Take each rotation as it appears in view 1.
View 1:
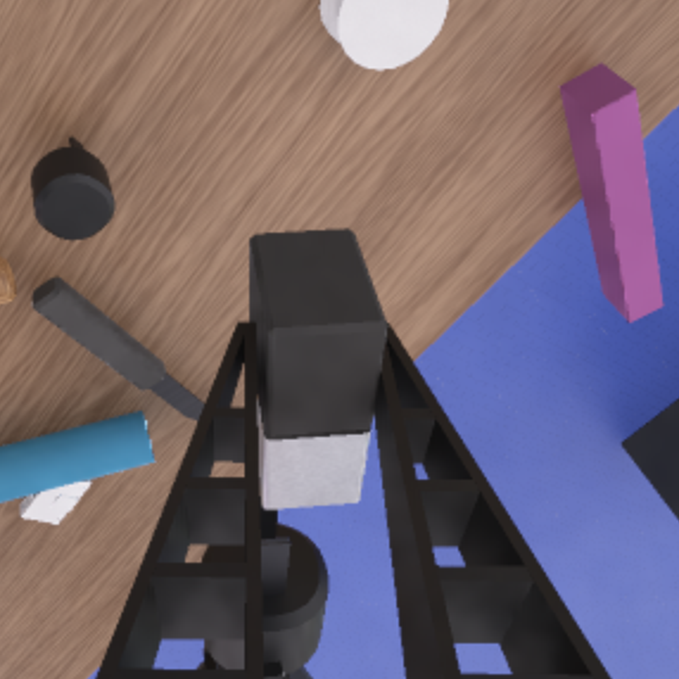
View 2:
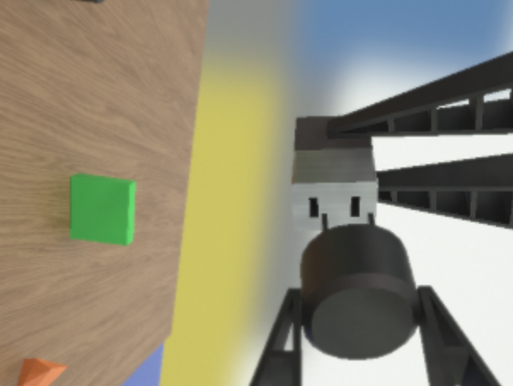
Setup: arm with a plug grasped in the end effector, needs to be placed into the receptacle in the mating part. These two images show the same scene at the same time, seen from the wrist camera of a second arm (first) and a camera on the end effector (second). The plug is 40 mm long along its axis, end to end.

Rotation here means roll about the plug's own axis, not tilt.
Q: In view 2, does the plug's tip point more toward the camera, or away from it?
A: away
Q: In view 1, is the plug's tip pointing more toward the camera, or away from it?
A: toward
